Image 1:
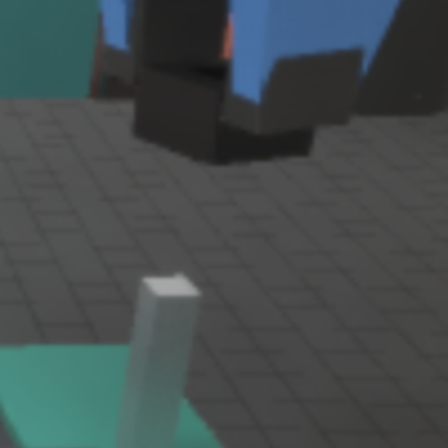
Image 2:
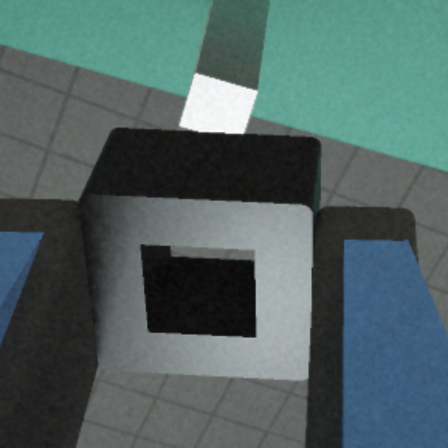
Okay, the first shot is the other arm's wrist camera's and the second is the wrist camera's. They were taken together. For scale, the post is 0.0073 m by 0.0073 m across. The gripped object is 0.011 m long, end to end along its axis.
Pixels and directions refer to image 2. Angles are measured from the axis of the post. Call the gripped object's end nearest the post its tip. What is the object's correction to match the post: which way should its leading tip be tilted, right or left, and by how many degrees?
Left, 3.0 degrees
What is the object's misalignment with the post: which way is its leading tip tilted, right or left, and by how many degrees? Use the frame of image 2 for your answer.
Right, 3.0 degrees
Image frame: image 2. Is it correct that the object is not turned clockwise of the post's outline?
Yes
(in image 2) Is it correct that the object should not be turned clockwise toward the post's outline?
No
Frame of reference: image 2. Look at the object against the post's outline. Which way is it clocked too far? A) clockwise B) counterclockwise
B
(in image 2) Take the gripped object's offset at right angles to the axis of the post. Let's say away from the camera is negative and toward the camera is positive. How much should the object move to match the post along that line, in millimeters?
-2.7 mm
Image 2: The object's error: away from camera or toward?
Toward the camera.
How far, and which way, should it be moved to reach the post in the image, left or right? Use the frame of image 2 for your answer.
2.1 mm left
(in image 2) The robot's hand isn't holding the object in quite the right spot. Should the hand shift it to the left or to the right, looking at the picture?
It should shift it to the left.
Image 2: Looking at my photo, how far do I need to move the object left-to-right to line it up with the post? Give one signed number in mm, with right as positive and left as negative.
-2.1 mm
